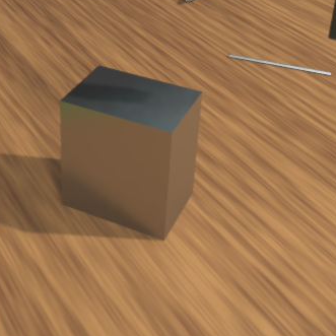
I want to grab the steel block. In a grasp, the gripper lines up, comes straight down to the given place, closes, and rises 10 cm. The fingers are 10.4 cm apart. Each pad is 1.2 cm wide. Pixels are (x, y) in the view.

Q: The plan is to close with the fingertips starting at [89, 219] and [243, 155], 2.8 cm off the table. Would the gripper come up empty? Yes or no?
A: Yes
